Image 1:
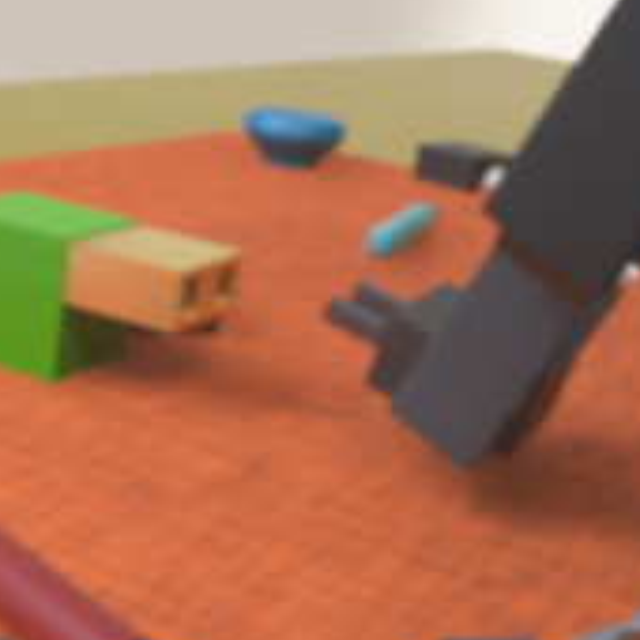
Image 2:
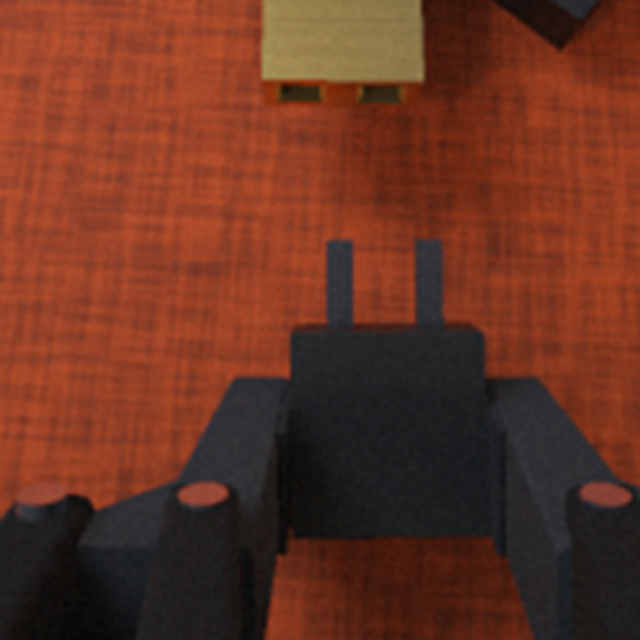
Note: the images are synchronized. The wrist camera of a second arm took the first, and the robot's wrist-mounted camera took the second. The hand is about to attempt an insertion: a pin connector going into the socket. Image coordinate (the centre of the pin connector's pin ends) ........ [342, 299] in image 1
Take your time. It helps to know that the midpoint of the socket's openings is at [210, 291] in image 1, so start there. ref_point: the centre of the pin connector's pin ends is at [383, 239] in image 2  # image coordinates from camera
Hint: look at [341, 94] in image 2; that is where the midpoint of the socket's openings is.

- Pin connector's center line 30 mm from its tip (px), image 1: [504, 380]
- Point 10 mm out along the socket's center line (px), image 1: [261, 305]
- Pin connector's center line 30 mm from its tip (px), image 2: [387, 465]
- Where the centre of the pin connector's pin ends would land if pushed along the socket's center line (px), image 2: [380, 86]
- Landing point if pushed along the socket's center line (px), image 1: [227, 269]
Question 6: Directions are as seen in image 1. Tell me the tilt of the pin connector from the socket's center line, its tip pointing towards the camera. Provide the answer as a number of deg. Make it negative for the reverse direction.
4.4
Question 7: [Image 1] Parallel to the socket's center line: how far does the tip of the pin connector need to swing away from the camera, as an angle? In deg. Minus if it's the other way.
4.4
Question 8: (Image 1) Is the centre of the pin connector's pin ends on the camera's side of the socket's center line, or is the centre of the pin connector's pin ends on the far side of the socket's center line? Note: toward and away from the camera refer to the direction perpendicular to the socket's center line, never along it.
Far side
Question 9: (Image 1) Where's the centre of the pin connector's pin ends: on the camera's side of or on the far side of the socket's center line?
Far side
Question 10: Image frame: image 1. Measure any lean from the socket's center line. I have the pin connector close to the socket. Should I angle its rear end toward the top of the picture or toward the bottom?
Top
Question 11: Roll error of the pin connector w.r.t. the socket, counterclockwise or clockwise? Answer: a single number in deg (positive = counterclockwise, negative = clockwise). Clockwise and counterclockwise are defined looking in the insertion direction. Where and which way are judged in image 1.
2.9
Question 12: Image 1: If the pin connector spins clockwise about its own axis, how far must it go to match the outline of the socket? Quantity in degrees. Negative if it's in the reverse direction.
2.9
